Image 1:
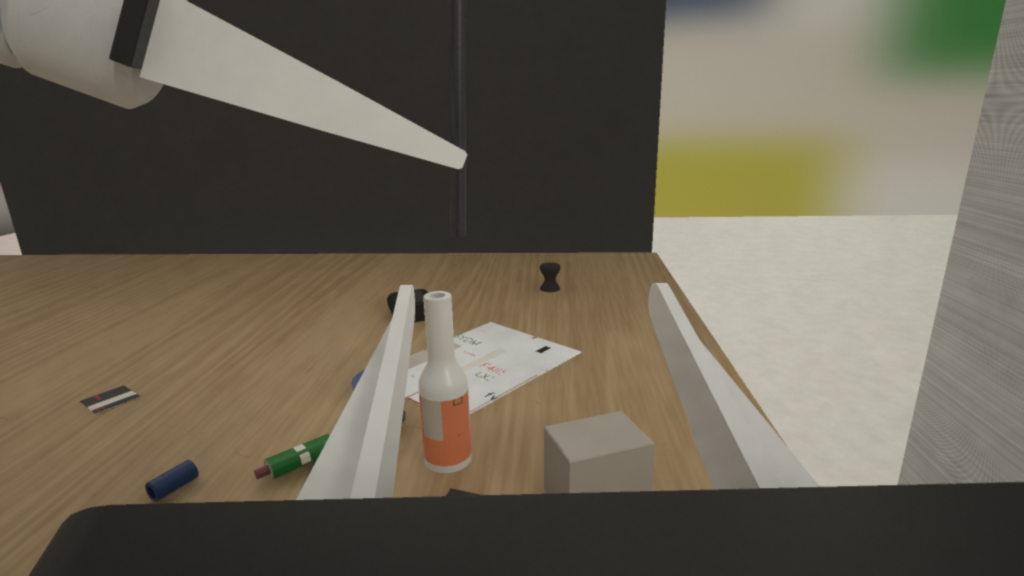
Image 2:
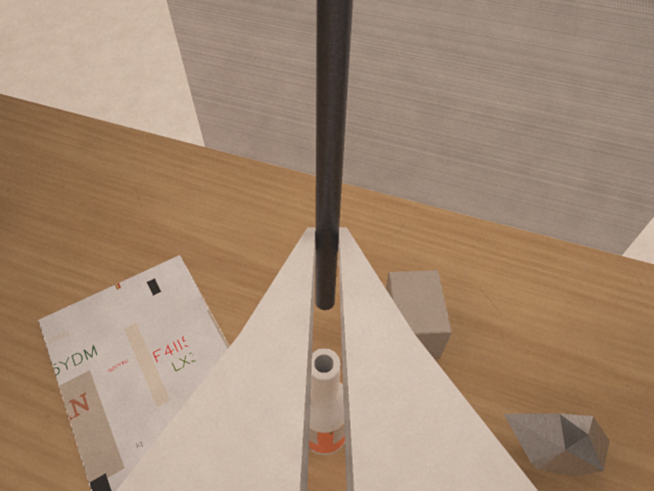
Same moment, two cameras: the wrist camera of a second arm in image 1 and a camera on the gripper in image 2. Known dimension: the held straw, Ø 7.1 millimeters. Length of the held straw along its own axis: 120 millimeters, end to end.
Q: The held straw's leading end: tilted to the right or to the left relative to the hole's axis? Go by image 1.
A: left

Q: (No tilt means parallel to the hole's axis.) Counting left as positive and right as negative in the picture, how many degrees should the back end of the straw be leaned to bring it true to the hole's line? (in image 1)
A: 3°

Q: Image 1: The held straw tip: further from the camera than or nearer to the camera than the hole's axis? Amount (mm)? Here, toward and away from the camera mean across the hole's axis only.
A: further, 1.2 mm
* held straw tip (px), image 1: (458, 234)
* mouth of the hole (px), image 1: (437, 295)
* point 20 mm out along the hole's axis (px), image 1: (434, 253)
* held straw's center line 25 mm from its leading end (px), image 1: (457, 179)
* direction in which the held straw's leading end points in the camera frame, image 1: [-0.02, 0.95, 0.32]
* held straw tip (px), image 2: (325, 301)
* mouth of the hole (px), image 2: (323, 363)
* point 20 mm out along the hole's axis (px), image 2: (323, 340)
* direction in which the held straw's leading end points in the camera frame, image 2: [-0.02, 0.63, 0.78]
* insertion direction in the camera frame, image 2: [0.00, 0.60, 0.80]
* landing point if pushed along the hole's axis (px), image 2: (325, 337)
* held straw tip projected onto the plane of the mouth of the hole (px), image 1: (461, 293)

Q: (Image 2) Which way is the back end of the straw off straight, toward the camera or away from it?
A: Away from the camera, by 3°.

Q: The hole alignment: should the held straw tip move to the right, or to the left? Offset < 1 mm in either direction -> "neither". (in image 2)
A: neither
